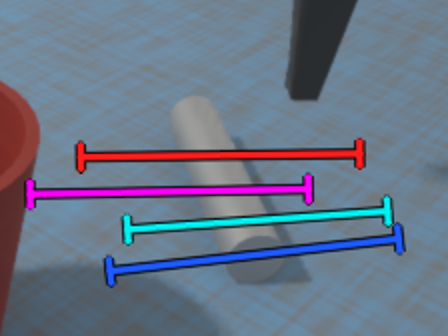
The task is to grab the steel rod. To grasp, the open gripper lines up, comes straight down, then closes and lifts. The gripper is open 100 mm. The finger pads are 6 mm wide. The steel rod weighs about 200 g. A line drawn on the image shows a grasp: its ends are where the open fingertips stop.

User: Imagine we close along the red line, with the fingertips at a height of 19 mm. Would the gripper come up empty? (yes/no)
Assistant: yes
